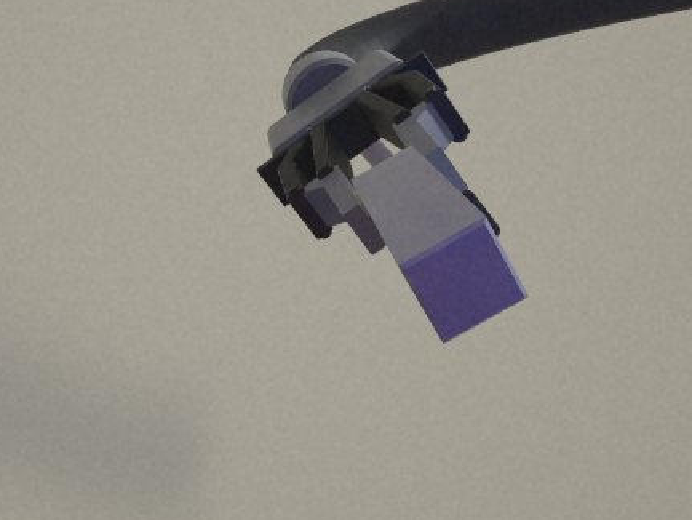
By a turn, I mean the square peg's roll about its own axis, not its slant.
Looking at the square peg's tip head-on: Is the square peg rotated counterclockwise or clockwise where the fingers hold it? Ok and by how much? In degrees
clockwise, 6°
